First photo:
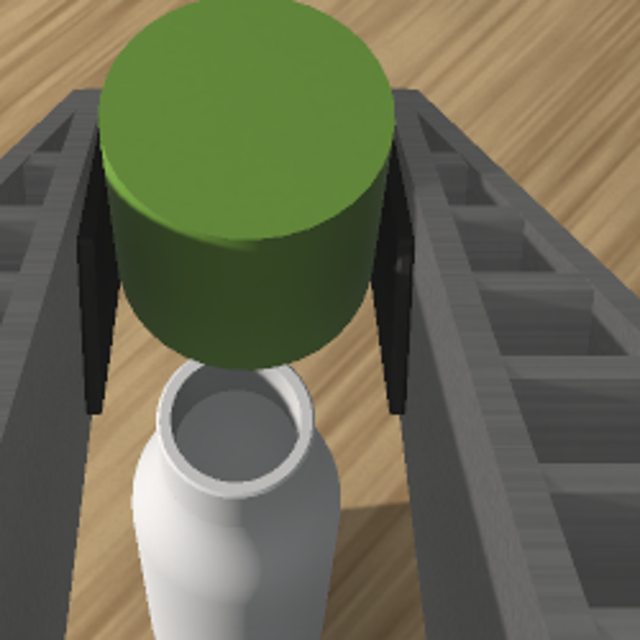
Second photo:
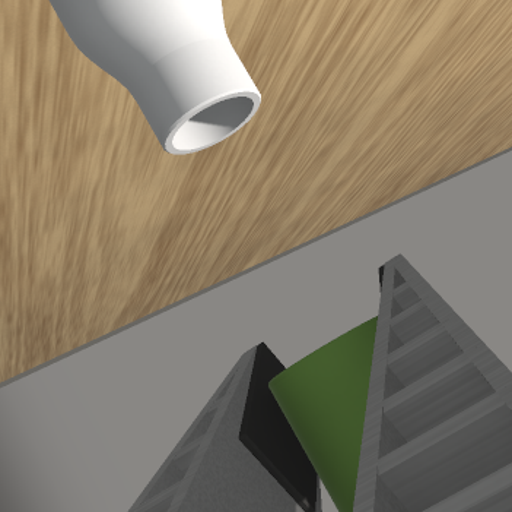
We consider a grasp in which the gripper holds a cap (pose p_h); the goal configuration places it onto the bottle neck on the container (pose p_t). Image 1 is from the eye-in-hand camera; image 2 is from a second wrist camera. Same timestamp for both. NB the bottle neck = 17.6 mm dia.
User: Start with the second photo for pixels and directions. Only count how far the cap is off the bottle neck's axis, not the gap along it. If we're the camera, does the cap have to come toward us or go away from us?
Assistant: away from us

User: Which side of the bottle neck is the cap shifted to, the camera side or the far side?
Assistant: The camera side, 1.0 mm.

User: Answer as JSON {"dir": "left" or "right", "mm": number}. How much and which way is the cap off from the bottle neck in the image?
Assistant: {"dir": "left", "mm": 1.4}
